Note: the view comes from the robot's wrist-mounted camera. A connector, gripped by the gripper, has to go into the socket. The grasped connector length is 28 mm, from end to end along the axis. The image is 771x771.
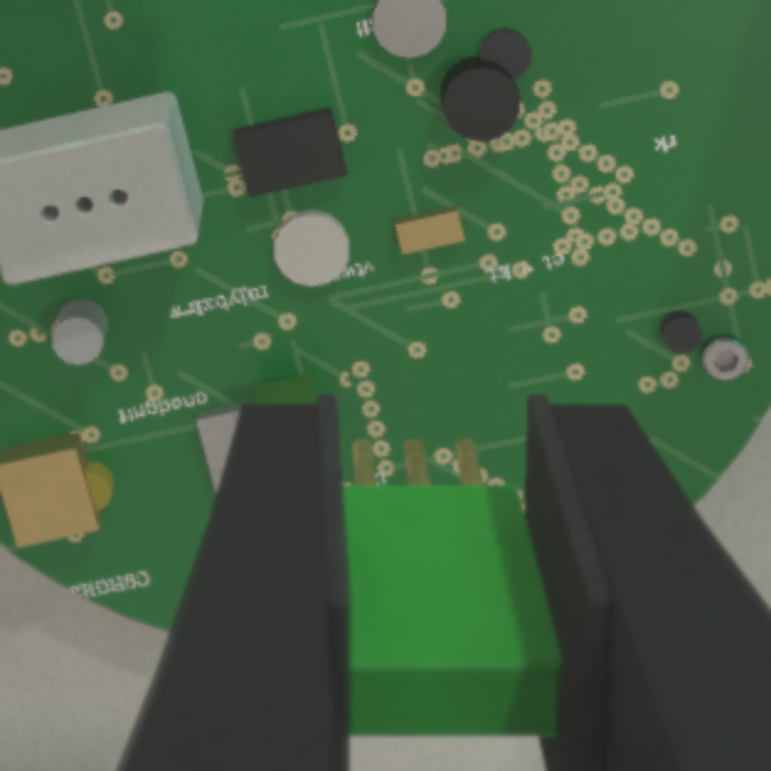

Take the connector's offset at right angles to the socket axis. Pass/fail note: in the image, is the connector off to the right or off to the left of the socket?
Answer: Off to the right

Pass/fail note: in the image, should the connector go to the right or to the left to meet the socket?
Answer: To the left

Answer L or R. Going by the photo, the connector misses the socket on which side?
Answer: R

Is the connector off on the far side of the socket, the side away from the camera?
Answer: No

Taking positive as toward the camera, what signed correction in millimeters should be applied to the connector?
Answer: -7.8 mm

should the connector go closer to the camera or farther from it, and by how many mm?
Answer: farther from the camera, 7.8 mm

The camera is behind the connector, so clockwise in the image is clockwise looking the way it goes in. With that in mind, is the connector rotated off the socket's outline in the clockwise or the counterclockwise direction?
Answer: It's rotated off in the clockwise direction.

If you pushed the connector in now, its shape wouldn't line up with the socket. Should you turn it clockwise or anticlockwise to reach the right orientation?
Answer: Turn it anticlockwise.

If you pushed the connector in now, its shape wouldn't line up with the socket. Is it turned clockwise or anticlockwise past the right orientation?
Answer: It's turned clockwise past it.
